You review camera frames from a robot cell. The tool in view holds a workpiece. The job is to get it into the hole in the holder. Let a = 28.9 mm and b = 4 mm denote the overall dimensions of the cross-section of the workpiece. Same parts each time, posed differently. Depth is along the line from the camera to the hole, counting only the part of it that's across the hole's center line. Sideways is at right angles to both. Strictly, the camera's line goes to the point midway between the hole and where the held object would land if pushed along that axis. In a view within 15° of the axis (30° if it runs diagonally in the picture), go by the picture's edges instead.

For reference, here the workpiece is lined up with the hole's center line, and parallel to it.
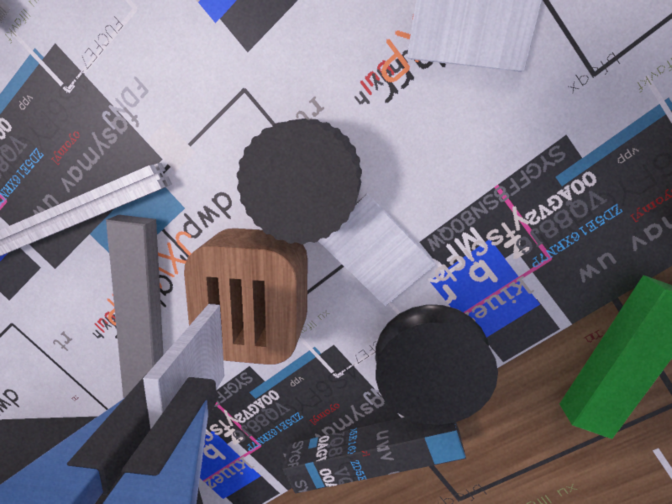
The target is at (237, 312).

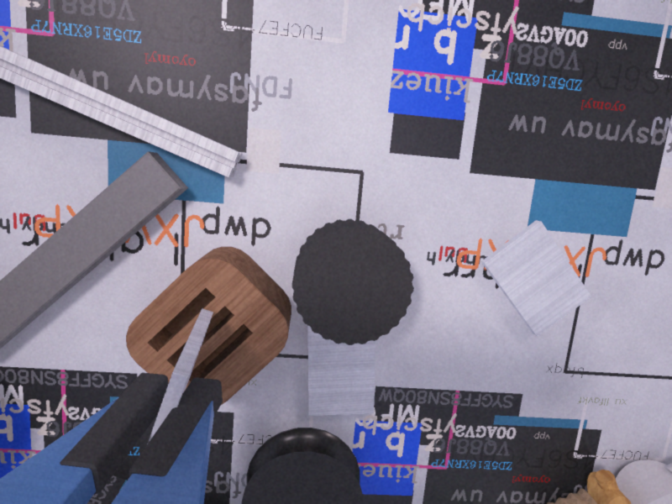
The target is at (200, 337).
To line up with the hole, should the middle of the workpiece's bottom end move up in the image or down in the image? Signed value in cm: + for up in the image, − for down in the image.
0.19
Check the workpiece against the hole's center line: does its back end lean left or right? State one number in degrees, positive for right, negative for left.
4.2
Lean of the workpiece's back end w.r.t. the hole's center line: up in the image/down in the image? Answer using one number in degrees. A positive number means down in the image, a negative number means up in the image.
4.4
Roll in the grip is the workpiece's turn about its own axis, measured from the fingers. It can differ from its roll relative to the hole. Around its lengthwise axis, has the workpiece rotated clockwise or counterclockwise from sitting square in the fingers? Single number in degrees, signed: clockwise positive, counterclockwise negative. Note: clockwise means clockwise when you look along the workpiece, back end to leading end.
19.9
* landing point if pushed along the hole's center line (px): (197, 342)

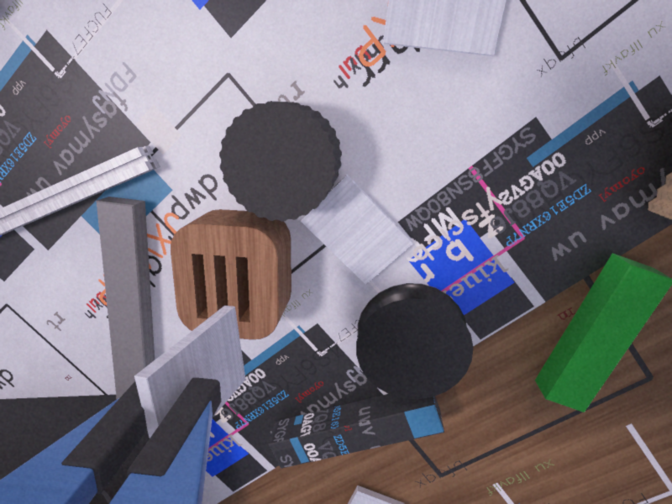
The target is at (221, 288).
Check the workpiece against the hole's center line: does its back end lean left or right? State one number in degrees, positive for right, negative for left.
-9.6
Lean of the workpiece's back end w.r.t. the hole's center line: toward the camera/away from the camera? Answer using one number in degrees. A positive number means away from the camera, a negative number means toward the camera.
7.3
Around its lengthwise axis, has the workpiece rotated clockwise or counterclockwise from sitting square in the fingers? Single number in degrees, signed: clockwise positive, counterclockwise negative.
-5.4
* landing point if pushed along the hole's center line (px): (259, 304)

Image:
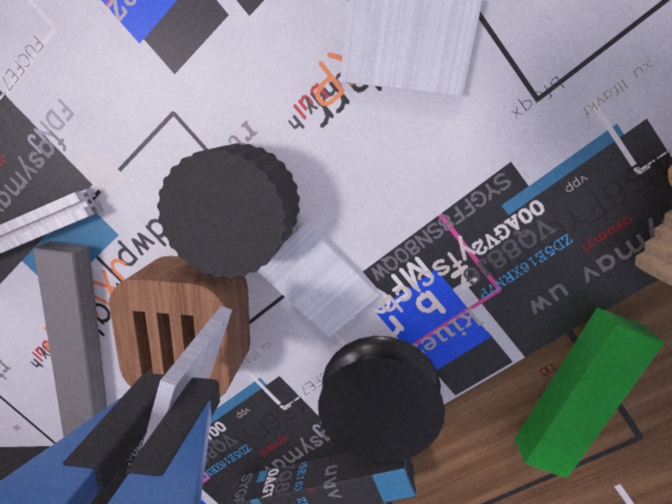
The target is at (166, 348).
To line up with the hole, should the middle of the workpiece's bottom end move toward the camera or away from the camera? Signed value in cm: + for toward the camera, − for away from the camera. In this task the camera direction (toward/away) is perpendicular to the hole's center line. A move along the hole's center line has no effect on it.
-2.12
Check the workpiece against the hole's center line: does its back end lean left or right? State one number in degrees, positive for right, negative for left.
0.1
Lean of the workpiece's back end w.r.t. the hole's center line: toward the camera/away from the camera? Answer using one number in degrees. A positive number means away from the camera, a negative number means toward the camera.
0.1
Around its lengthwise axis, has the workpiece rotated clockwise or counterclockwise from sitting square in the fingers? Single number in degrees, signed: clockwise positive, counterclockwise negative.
19.1
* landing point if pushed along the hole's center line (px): (222, 331)

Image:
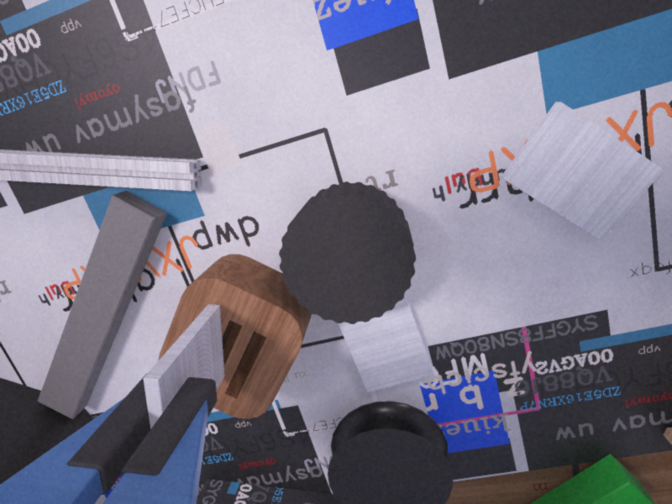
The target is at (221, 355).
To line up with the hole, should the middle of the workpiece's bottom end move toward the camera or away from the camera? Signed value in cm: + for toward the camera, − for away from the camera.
-0.47
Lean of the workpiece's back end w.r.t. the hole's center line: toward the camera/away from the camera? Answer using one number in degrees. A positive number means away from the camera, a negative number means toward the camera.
0.7
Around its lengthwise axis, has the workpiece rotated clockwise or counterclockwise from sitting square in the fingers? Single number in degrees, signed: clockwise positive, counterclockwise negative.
0.0
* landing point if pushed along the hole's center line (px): (217, 339)
